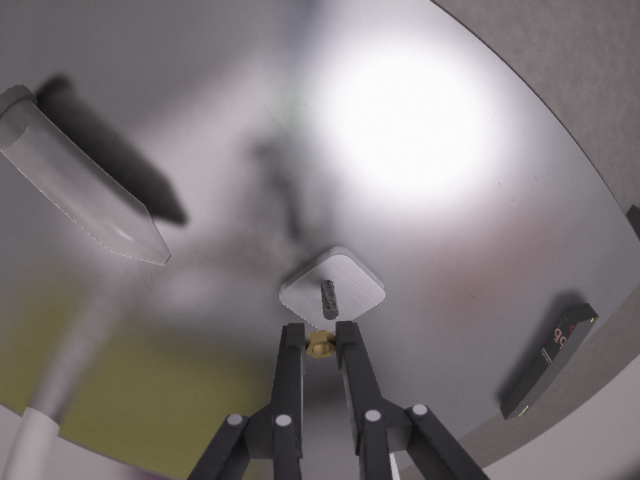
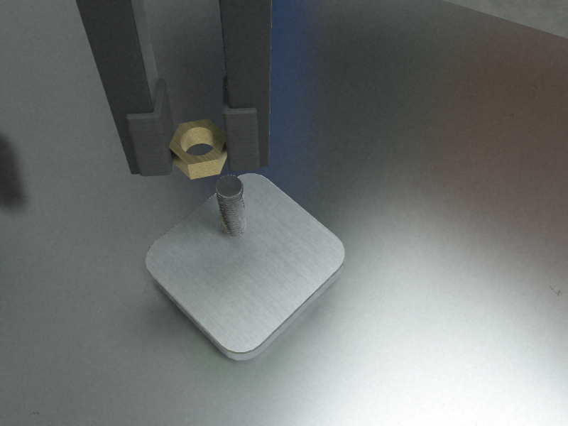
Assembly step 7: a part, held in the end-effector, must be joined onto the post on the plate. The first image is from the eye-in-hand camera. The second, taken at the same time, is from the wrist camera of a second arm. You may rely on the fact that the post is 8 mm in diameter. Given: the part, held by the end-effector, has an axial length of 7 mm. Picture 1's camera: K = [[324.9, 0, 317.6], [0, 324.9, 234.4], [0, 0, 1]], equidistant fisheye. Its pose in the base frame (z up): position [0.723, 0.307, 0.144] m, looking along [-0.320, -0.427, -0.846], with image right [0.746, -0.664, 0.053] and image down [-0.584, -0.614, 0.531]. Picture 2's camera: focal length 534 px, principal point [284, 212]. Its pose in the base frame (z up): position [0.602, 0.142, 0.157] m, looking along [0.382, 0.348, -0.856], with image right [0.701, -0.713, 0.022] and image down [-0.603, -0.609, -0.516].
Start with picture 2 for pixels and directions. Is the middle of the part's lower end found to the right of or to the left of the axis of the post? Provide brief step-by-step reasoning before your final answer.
Leading end at [201, 157], post at [229, 185]
Gap along the axis ≈ 14.5 mm
Pushed straight on, it lands at [206, 188]
Its miss has a component of 22.6 px to the left
Scale that way ≈ 3.57 px/mm
Offset = 22.6 / 3.57 = 6.3 mm
Answer: left
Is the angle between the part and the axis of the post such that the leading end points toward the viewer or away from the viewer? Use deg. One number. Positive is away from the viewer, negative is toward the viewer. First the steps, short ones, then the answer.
If it were straight, the part would be seen about 38° from end-on
It's seen about 36° from end-on
Its rear end leans 38 - 36 = 2° toward the viewer, so its leading end points away from the viewer
Answer: 2
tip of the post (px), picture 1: [331, 315]
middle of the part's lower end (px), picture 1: [320, 338]
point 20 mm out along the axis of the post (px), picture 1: [334, 346]
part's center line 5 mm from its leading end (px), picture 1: [320, 346]
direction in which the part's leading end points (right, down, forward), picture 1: [-0.06, -0.56, 0.83]
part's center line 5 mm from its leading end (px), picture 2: [198, 145]
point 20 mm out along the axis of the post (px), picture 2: [223, 140]
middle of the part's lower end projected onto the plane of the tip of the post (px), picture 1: [318, 316]
